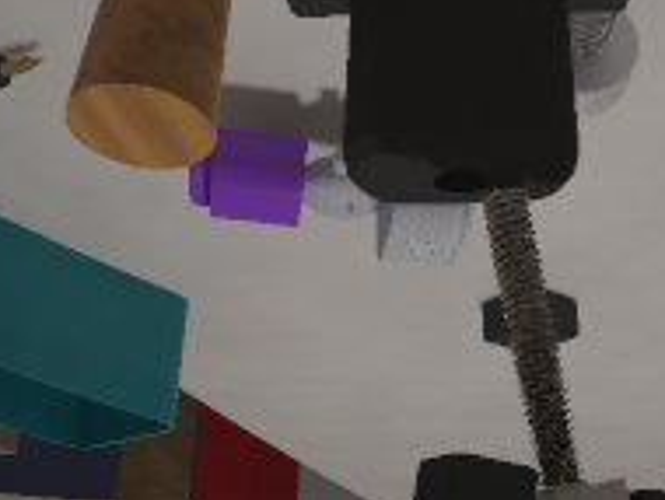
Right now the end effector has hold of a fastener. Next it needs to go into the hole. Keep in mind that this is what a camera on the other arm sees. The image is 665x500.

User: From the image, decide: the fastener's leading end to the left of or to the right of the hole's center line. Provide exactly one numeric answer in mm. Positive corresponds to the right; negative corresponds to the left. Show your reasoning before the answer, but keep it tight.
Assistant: Leading end at [503, 195], hole at [462, 182]
Gap along the axis ≈ 1.5 mm
Pushed straight in, it lands at [503, 184]
Its miss has a component of 40.5 px to the right
Scale that way ≈ 8.06 px/mm
Offset = 40.5 / 8.06 = 5.0 mm
Answer: 5.0
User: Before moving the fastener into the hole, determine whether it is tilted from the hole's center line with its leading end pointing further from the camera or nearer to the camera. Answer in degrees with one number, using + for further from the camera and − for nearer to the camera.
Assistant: -5
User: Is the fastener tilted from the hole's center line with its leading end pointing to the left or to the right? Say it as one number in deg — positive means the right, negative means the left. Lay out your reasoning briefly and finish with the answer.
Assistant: Leading end at [503, 195]
30 mm back along its center line: [551, 432]
If it were straight, that would be at [511, 434]
The difference has a component of 40.8 px to the right
At about 8.79 px/mm, that's 40.8 / 8.79 = 4.6 mm
Its back end leans asin(4.6 / 30) = 9° that way, so its leading end points to the left
Answer: -9
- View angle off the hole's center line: 67 degrees
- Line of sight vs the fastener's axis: 73 degrees
